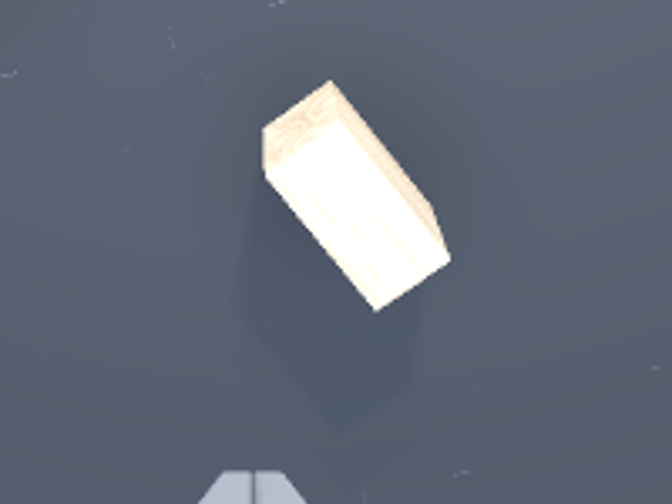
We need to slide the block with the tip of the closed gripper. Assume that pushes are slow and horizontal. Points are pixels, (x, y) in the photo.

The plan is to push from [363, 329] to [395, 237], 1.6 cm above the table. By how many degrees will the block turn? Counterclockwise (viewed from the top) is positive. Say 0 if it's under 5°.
17
